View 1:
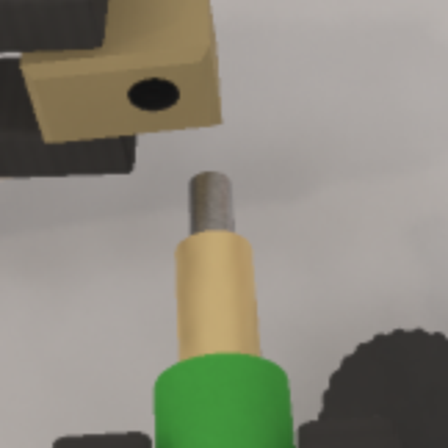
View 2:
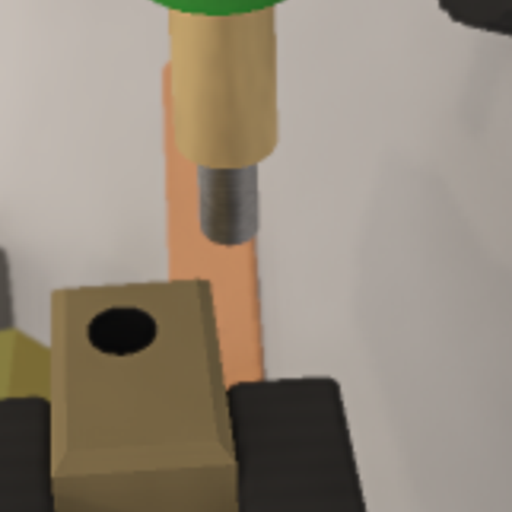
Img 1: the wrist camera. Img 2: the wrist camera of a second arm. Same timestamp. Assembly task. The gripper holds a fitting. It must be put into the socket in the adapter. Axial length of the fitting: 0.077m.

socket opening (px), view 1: (153, 95)
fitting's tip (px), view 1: (209, 183)
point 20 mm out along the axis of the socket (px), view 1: (156, 222)
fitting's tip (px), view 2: (229, 227)
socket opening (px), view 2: (122, 330)
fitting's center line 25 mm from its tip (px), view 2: (221, 11)
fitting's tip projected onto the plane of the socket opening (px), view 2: (231, 282)
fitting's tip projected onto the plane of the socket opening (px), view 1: (207, 142)
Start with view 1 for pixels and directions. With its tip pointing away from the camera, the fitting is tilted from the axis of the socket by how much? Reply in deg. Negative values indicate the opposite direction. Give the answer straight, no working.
0
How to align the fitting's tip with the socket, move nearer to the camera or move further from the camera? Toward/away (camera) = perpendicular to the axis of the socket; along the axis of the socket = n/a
nearer
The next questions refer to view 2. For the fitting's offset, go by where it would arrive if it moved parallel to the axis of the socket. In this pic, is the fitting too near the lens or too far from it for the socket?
Too far
